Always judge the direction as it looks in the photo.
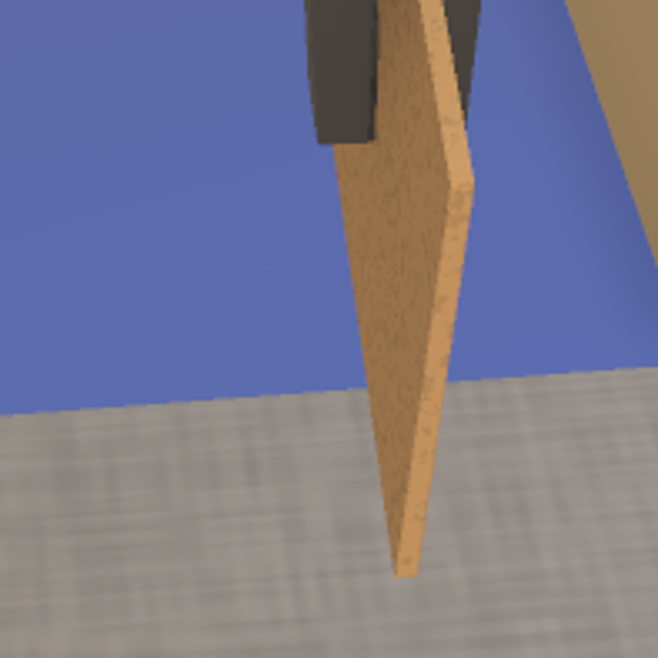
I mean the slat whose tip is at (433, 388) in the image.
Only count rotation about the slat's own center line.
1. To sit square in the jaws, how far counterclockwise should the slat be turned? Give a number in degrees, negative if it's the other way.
4
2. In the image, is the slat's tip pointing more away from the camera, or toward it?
Toward
